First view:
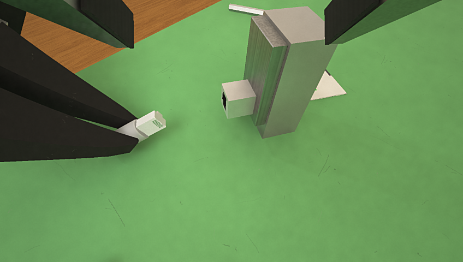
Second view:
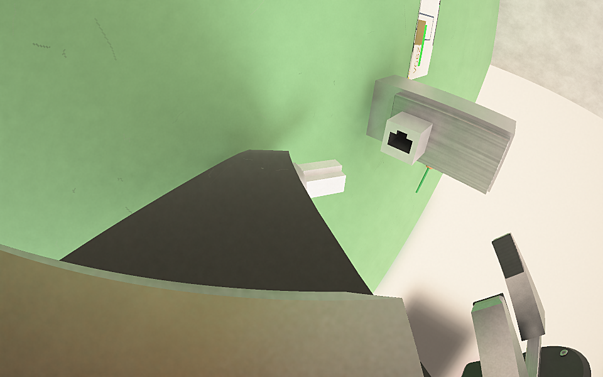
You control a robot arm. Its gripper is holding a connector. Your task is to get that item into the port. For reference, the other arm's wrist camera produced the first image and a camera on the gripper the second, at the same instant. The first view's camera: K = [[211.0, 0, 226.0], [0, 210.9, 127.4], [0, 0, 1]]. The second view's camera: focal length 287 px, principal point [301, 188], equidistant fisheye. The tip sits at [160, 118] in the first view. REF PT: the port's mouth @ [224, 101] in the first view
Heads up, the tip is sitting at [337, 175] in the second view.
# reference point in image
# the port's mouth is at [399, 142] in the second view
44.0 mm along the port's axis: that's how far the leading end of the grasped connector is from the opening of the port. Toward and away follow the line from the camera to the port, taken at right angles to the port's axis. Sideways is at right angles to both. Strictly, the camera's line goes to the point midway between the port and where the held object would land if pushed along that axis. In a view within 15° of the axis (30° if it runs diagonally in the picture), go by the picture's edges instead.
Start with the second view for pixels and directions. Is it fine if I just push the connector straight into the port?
Not yet. Swing the connector's back end 23° toward the bottom of the picture and 15° toward the viewer, pivoting on its tip. Twist it 5° clockwise, as seen from its back end. Shift the connector 4.2 mm toward the bottom of the picture and 3.2 mm toward the viewer. Then guide it straight in.
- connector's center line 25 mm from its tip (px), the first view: [130, 134]
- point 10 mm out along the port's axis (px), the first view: [210, 104]
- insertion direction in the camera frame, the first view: [0.96, -0.20, 0.19]
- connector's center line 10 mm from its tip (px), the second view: [312, 179]
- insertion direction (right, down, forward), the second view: [0.66, -0.43, 0.62]
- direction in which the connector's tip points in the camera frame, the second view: [0.93, -0.16, 0.34]
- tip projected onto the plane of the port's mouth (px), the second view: [389, 138]
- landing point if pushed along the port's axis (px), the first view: [224, 106]
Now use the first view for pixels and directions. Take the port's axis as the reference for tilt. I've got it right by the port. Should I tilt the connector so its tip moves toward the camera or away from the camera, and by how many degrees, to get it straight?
Tip away from the camera, 22°
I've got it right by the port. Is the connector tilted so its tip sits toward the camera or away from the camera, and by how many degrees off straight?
Tip toward the camera, 22°
